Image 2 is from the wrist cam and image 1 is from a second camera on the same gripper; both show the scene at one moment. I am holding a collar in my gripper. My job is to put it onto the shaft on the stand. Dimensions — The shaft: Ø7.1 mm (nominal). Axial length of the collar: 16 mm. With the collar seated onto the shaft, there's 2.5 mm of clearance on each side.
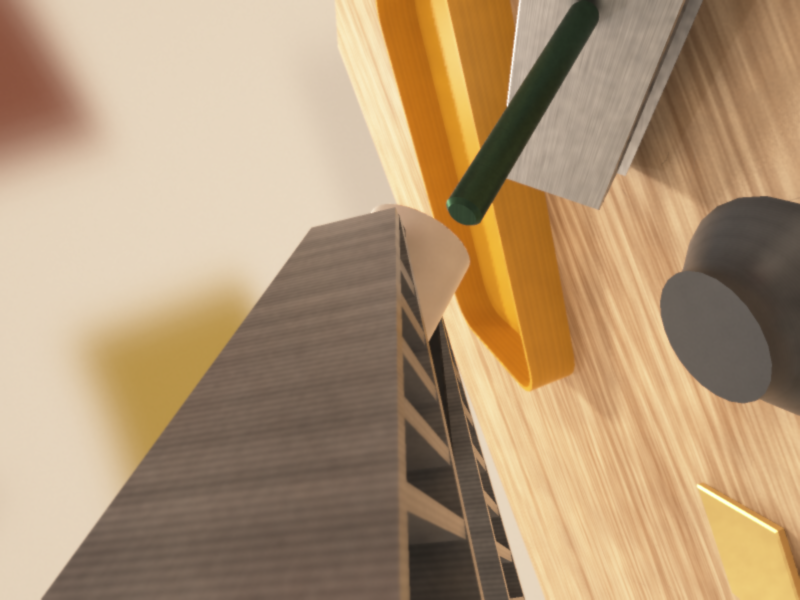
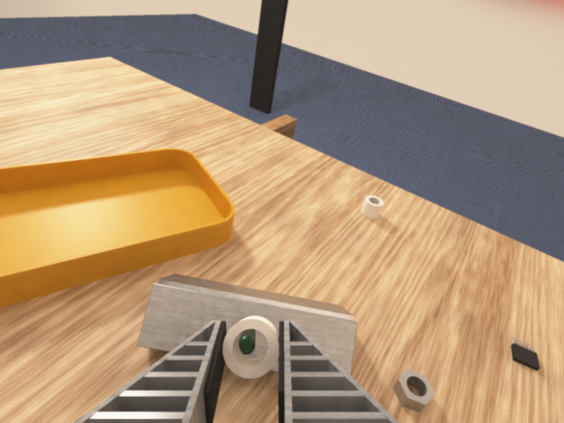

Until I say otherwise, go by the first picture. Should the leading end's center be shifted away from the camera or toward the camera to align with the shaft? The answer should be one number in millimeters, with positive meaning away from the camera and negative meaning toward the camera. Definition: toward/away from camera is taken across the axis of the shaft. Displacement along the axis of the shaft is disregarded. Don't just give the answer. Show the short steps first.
Leading end at [419, 240], shaft at [461, 214]
Gap along the axis ≈ 9.6 mm
Pushed straight on, it lands at [446, 198]
Its miss has a component of 5.0 px toward the camera
Scale that way ≈ 3.26 px/mm
Offset = 5.0 / 3.26 = 1.5 mm
=> 1.5

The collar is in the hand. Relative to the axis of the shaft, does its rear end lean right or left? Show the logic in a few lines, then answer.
Leading end at [419, 240]
10 mm back along its center line: [391, 288]
If it were straight, that would be at [390, 286]
The difference has a component of 2.0 px right
At about 6.23 px/mm, that's 2.0 / 6.23 = 0.3 mm
Its rear end leans asin(0.3 / 10) = 2° that way, so its leading end points left
=> Right

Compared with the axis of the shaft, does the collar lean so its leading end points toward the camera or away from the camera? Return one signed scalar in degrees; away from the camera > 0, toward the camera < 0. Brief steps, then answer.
If it were straight, the collar would be seen about 61° from end-on
It's seen about 64° from end-on
Its rear end leans 64 - 61 = 3° away from the camera, so its leading end points toward the camera
=> -3

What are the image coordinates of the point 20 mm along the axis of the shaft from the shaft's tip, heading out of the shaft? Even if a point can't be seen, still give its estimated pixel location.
[407, 303]

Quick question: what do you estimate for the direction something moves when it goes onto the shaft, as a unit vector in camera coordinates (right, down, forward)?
[0.49, -0.79, 0.38]

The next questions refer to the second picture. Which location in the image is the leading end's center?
[254, 341]

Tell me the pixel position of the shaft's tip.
[246, 345]

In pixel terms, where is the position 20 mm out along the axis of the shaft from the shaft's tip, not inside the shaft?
[244, 353]

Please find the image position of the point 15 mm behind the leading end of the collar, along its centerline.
[251, 347]

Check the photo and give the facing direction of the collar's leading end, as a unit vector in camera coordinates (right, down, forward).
[0.00, 0.23, 0.97]

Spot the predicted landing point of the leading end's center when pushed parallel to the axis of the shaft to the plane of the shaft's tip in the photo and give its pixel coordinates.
[254, 338]
